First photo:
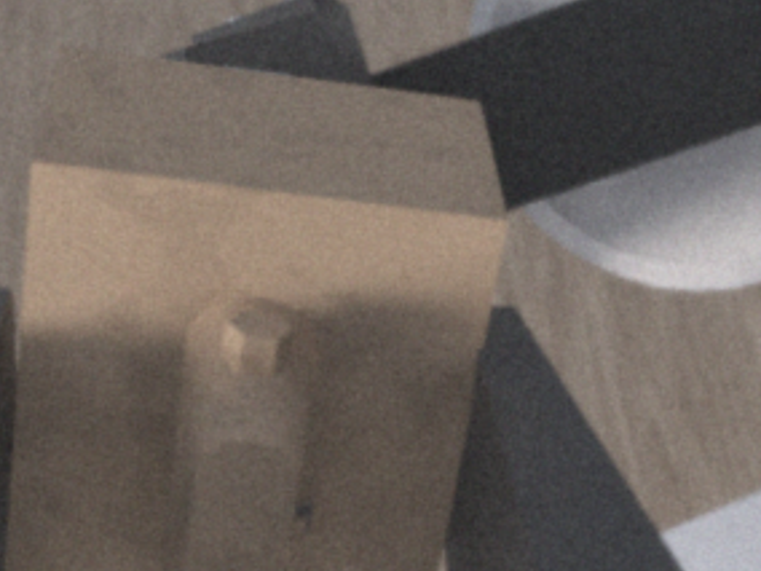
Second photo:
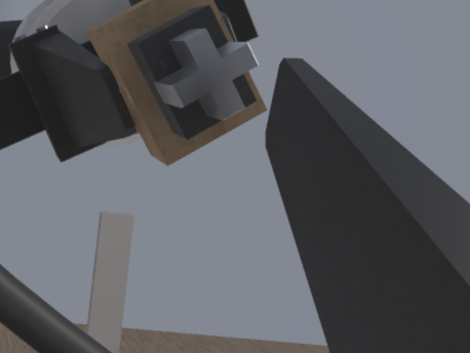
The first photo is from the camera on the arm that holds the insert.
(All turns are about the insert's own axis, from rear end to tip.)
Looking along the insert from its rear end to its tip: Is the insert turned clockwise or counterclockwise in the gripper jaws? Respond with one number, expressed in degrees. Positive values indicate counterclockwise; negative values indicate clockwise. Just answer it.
-5
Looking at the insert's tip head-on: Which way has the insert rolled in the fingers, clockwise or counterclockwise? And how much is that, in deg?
counterclockwise, 5°
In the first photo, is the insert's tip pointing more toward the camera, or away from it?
away
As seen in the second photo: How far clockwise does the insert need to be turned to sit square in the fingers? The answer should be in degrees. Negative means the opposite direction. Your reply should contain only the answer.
+5
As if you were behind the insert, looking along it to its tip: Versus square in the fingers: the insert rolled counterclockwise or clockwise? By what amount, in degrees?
clockwise, 5°
